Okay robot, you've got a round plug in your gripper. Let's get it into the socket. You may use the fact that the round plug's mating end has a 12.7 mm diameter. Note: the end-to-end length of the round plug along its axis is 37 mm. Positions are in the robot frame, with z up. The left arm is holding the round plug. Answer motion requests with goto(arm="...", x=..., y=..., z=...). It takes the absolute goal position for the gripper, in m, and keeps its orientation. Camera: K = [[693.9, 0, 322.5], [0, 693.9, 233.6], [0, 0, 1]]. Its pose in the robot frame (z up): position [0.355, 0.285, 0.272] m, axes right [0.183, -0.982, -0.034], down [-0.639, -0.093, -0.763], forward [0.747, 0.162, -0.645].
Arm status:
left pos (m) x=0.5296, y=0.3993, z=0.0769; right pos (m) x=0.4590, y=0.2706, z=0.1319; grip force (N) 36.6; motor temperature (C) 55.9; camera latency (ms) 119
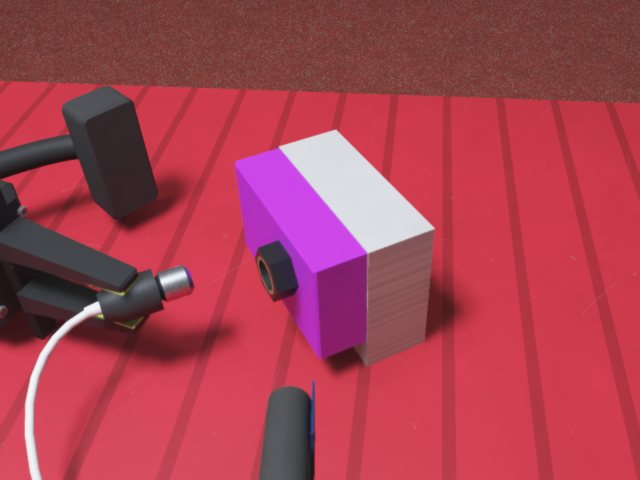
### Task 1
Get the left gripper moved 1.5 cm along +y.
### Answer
goto(arm="left", x=0.5296, y=0.4143, z=0.0769)
